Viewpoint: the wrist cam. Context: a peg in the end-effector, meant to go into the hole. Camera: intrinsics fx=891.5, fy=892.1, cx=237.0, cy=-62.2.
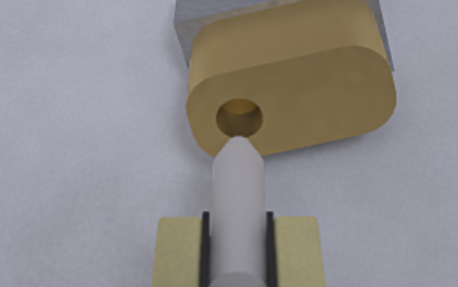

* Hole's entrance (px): [239, 118]
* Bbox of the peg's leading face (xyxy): [226, 136, 250, 155]
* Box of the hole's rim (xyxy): [215, 98, 263, 138]
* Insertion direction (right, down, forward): [0.00, -0.39, 0.92]
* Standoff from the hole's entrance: 17.2 mm
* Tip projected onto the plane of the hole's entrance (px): [238, 97]
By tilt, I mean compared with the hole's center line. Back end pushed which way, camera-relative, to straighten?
Toward the camera.
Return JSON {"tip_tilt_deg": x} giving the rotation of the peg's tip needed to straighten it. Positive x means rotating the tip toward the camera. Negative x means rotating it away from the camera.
{"tip_tilt_deg": -4}
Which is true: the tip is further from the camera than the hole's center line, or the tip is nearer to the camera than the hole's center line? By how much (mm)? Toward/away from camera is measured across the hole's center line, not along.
Nearer, 5.3 mm
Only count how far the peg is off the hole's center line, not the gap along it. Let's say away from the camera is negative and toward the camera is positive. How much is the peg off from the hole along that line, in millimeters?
+5.3 mm
